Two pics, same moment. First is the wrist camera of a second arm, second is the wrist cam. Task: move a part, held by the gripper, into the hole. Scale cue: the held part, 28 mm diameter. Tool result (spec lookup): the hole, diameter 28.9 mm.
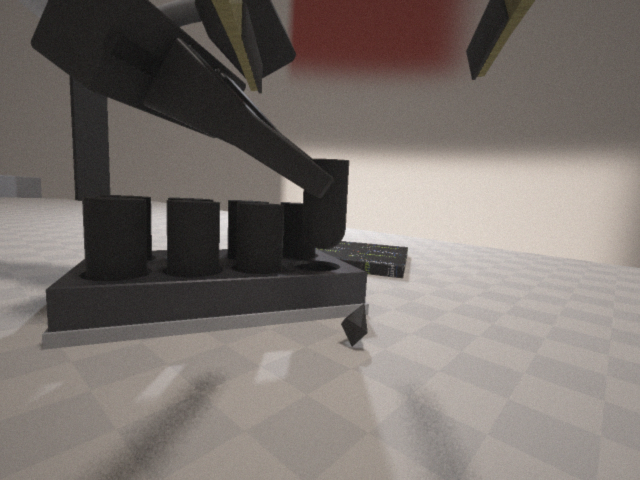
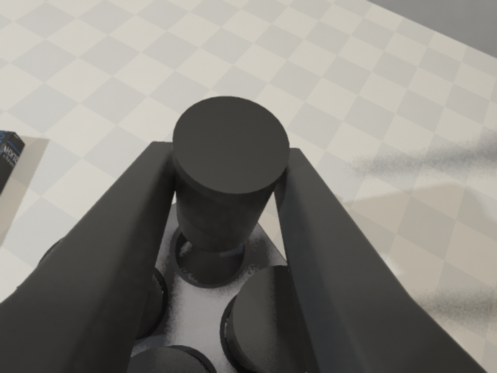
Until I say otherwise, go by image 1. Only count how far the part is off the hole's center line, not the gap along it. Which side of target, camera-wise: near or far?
Near.

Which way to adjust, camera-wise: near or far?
Far.

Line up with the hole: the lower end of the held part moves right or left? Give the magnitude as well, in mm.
4.4 mm left

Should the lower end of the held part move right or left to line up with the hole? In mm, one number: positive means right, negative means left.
-4.4

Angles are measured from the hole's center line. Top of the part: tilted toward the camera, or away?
Toward

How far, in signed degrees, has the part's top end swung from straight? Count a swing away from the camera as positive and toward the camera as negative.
-3.5°
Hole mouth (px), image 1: [315, 265]
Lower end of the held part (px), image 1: [323, 248]
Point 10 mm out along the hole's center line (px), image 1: [316, 250]
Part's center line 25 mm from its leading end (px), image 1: [324, 210]
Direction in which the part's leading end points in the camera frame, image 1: [-0.04, 0.98, 0.20]
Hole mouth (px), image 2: [210, 247]
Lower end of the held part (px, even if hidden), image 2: [214, 226]
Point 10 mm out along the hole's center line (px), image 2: [210, 239]
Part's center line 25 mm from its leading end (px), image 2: [220, 198]
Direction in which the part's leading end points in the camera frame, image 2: [-0.18, 0.46, 0.87]
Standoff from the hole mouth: 11.9 mm
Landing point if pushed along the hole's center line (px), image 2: [214, 236]
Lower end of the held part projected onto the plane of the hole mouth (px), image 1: [322, 266]

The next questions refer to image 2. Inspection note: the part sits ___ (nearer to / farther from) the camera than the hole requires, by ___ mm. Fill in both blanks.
Farther from, 4.7 mm

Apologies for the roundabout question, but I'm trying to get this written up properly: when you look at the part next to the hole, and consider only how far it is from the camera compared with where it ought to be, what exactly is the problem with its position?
It's too far from the camera
